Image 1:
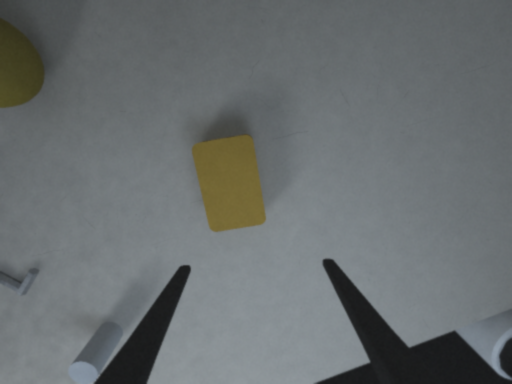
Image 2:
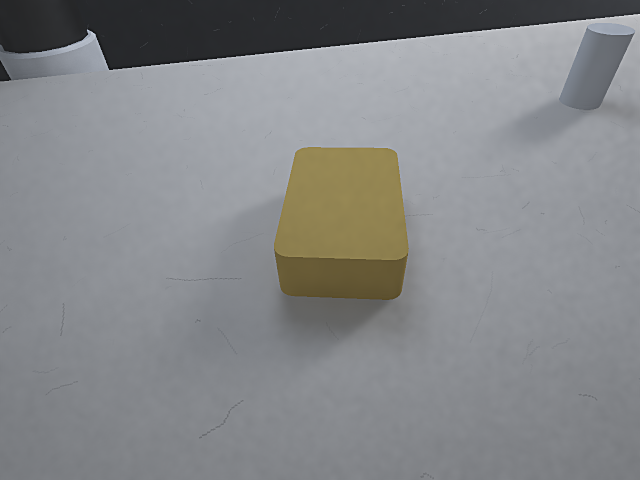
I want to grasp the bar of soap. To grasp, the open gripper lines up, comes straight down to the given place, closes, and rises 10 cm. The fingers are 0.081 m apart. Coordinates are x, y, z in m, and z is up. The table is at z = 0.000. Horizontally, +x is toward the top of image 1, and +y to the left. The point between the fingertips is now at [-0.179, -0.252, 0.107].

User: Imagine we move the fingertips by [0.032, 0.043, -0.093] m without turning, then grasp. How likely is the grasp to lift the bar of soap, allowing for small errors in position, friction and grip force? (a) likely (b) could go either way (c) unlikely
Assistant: c

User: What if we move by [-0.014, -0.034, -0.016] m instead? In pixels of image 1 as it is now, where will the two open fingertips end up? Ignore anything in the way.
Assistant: [247, 272] and [363, 267]

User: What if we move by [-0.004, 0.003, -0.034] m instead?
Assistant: [197, 248] and [305, 243]
